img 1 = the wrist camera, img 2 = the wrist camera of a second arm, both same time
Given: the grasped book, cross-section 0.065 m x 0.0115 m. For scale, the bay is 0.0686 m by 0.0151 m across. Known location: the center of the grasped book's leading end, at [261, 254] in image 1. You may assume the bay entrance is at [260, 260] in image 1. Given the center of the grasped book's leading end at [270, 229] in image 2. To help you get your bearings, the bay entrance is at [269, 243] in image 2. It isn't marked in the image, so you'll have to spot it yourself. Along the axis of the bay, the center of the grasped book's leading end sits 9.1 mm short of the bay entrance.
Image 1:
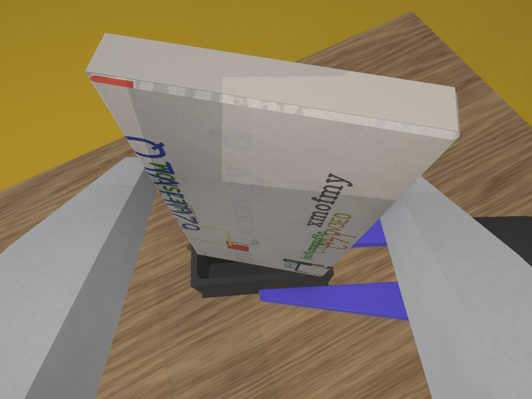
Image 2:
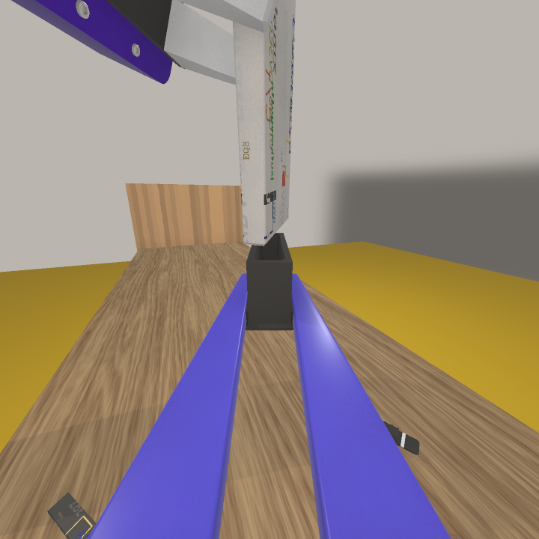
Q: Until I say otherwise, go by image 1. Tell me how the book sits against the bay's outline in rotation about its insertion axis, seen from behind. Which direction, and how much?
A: Clockwise, 14 degrees
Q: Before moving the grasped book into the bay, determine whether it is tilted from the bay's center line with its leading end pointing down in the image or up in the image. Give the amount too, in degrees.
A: 0°
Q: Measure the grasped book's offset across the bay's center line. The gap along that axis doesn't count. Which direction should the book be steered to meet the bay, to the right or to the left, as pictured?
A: It should be steered to the left.
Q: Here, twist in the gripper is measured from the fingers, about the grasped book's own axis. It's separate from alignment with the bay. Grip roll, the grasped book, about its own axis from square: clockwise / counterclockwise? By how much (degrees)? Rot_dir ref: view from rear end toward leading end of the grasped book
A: 9° clockwise
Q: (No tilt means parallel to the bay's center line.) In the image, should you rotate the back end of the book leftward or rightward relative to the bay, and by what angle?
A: Leftward, 4°
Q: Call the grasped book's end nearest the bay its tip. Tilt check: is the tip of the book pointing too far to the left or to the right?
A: left
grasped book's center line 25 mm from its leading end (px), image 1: [262, 240]
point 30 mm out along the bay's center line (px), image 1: [256, 244]
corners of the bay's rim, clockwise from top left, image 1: [197, 251], [322, 241], [326, 268], [196, 279]
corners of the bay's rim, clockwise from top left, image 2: [259, 233], [279, 233], [285, 260], [253, 260]
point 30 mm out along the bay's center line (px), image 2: [269, 192]
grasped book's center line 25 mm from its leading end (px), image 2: [270, 185]
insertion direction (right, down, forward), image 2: [0.00, 0.94, 0.33]
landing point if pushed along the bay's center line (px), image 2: [270, 244]
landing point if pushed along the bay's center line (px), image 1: [262, 259]
